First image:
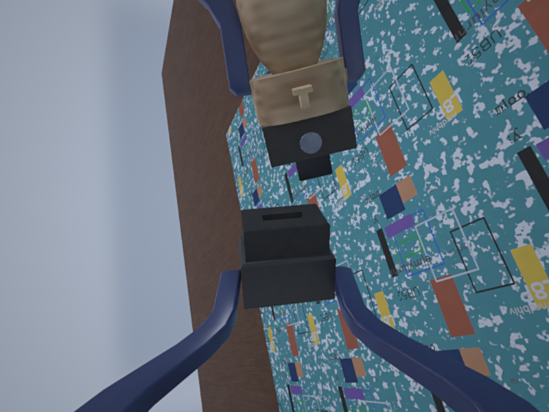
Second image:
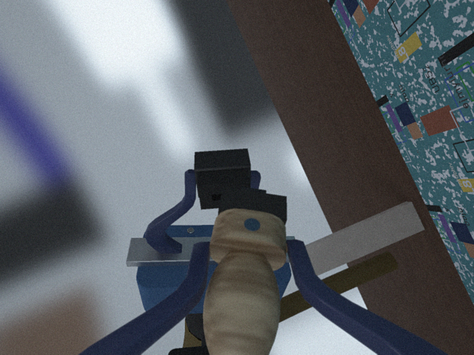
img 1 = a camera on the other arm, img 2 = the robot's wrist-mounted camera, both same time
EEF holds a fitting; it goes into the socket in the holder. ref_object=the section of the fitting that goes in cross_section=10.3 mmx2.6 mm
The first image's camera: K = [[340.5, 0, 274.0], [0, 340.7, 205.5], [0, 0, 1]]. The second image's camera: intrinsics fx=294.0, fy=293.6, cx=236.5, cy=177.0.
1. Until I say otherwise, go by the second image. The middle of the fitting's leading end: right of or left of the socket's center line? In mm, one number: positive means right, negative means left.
12.7
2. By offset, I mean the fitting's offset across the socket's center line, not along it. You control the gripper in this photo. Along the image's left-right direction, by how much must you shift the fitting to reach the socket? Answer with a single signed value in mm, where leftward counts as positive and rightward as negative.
+12.7 mm
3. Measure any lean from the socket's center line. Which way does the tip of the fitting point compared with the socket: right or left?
Right
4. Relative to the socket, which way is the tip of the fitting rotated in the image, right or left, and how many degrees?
Right, 11.4 degrees
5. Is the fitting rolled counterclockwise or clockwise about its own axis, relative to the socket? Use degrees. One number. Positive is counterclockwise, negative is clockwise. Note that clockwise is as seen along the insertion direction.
-6.8
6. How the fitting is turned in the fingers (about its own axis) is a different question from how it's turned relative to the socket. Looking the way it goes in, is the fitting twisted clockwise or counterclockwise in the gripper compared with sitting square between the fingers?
It's twisted clockwise in the gripper.
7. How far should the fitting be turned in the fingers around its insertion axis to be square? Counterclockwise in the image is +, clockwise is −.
6.8°
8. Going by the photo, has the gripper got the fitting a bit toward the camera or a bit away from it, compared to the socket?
A bit toward the camera, 9.3 mm.
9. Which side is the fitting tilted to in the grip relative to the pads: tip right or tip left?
right
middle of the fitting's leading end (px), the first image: (315, 176)
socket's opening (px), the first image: (282, 216)
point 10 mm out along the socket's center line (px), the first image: (281, 182)
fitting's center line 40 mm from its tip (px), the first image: (287, 33)
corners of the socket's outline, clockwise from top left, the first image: (261, 215), (301, 211), (304, 217), (263, 220)
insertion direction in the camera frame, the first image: [0.03, 0.92, 0.38]
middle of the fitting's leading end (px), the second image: (253, 190)
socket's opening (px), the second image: (224, 196)
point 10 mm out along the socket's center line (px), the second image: (226, 213)
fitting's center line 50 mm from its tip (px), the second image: (241, 311)
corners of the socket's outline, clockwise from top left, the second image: (211, 194), (237, 192), (237, 198), (212, 200)
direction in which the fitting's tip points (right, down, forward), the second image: [0.11, -0.67, 0.74]
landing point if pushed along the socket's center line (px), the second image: (251, 178)
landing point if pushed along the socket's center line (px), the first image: (315, 199)
